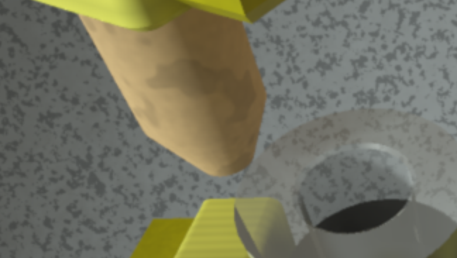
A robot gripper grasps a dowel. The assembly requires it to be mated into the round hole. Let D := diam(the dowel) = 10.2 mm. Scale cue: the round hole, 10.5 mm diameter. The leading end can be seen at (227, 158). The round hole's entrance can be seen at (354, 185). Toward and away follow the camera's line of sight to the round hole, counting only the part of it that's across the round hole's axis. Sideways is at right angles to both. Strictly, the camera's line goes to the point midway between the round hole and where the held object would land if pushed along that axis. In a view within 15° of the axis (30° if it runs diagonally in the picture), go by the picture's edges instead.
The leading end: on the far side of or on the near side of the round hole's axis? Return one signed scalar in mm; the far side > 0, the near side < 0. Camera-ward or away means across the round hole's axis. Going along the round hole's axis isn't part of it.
7.1

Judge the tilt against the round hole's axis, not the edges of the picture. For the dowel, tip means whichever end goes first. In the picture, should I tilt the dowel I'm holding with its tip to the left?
No

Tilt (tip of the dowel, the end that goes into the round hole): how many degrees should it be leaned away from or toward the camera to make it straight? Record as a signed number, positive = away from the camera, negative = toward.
2°

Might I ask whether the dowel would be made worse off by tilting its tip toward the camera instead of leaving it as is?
Yes

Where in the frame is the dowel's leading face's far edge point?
(223, 143)

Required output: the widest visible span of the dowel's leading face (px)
55

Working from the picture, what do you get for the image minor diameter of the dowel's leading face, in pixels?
32

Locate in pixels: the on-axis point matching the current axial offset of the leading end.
(350, 172)

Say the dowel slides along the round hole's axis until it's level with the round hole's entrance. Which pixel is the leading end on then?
(234, 172)
